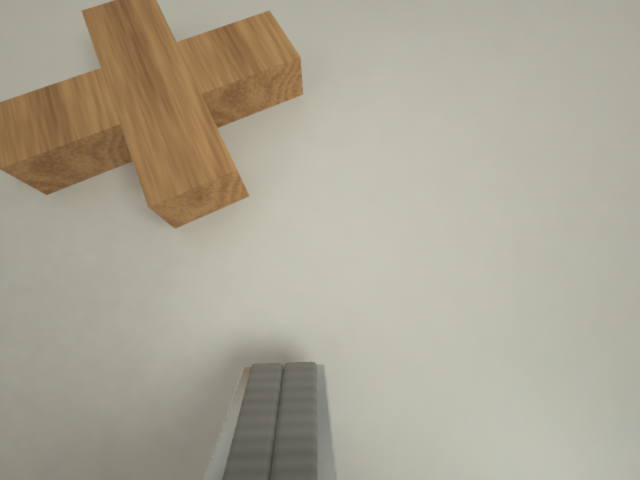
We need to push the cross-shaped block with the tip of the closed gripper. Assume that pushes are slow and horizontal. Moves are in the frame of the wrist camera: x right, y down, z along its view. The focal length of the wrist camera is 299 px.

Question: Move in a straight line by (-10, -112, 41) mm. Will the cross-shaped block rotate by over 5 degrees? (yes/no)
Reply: yes

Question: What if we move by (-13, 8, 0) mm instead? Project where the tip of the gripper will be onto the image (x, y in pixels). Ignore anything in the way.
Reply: (238, 421)

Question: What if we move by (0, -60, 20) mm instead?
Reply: (293, 182)

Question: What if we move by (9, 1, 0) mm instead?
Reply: (320, 395)

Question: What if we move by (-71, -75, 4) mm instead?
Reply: (39, 119)
